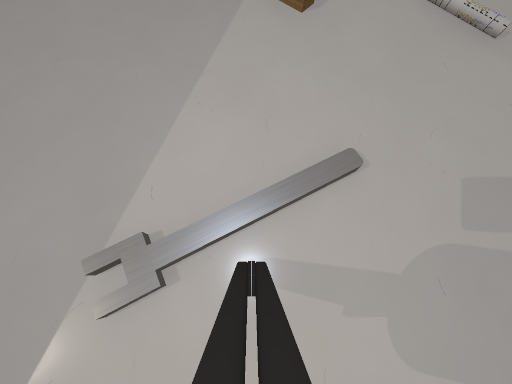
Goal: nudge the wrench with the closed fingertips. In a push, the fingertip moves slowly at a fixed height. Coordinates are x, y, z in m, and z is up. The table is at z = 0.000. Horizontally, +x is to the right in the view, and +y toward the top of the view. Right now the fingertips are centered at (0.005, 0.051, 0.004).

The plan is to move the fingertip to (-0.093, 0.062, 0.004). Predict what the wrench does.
It slides, and turns clockwise by about 20° (seen from above).

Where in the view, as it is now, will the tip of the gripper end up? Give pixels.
(97, 250)
